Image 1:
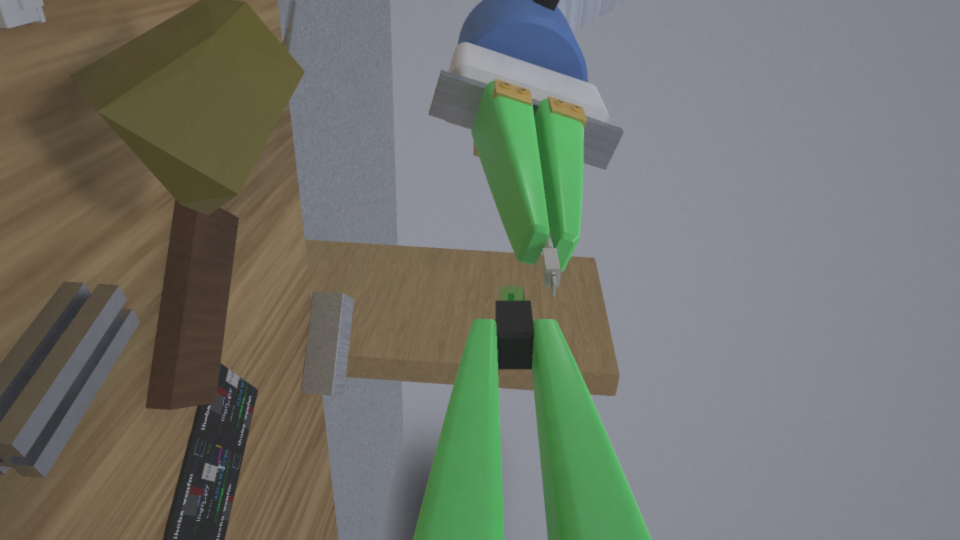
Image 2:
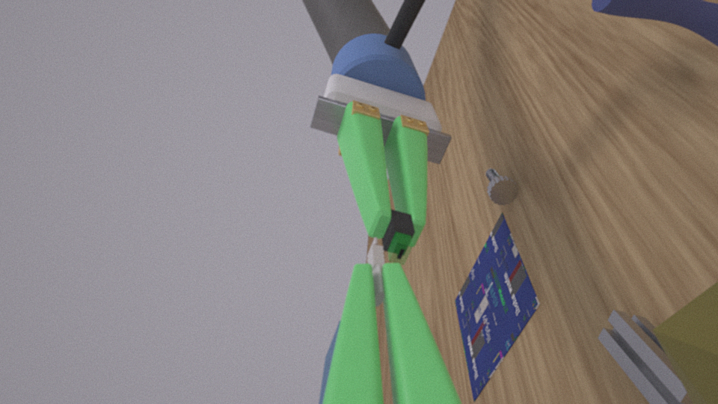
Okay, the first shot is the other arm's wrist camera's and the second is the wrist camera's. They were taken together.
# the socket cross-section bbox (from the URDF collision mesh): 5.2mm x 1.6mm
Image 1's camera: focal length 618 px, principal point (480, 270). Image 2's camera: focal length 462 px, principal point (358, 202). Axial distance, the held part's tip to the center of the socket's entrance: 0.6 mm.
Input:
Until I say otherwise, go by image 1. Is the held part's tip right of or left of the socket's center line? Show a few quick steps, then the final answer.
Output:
Tip at (554, 290), socket at (511, 300)
Gap along the axis ≈ 0.6 mm
Pushed straight in, it lands at (555, 291)
Its miss has a component of 44.7 px right
Scale that way ≈ 3.35 px/mm
Offset = 44.7 / 3.35 = 13.3 mm
Answer: Right
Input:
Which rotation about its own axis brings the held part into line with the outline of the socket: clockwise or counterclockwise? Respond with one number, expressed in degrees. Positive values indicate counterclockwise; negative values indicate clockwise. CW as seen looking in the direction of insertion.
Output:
-1
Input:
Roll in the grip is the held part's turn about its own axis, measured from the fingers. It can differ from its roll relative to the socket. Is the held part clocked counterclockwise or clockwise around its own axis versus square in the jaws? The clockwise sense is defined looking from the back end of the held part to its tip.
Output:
Clockwise
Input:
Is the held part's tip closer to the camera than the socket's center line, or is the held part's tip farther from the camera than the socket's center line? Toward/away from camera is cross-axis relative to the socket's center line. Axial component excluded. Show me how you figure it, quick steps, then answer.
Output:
Image 1: tip at (554, 290), socket at (511, 300)
Image 2: tip at (374, 241), socket at (400, 254)
Let g be the gap along the axis, d the offset away from image 1's camera, and s the offset to the right in image 1
s ≈ 13.3 mm
In image 1 it looks 2.2 mm out along the axis: 0.6 g - 0.8 d + 0.05 s = 2.2
In image 2 it looks -6.6 mm out along the axis: 0.62 g + 0.63 d - 0.46 s = -6.6
Solving: g = 0.7 mm, d = -1.4 mm
Answer: Closer
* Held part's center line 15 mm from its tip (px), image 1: (550, 263)
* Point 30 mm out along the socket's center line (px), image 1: (507, 248)
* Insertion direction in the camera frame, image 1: [0.00, 0.56, -0.83]
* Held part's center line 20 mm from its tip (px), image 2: (376, 273)
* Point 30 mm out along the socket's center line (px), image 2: (408, 305)
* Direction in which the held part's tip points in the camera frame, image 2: [-0.02, -0.53, 0.85]
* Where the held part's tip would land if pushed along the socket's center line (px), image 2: (374, 240)
